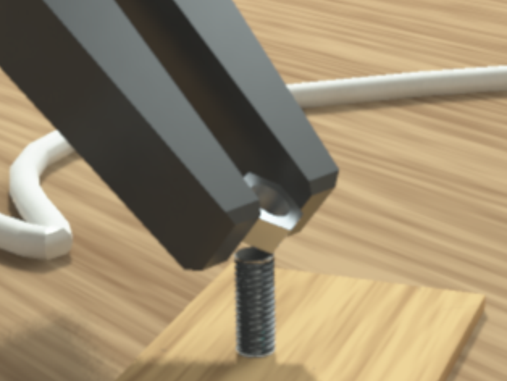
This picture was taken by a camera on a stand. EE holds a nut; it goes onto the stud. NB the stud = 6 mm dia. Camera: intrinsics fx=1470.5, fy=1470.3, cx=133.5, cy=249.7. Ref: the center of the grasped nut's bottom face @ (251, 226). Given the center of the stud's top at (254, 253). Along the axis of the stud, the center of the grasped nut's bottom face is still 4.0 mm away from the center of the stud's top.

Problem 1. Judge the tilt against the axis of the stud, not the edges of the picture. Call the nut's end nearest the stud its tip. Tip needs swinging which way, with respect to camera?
Toward the camera.

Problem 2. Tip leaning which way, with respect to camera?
Away from the camera.

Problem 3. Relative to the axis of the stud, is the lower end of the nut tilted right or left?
left

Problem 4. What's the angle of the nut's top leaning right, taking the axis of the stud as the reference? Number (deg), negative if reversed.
31

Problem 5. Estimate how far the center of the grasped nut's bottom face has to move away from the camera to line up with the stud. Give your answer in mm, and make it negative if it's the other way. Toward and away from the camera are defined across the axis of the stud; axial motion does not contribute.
-0.5

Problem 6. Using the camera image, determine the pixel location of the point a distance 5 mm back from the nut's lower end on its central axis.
(269, 201)

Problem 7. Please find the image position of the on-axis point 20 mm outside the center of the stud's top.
(252, 118)

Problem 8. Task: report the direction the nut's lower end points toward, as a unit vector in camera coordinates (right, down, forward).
[-0.46, 0.68, 0.57]

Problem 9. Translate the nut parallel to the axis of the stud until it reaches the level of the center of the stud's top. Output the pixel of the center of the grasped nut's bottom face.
(251, 252)

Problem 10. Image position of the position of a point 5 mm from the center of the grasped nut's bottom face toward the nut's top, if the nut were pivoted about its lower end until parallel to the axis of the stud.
(250, 192)
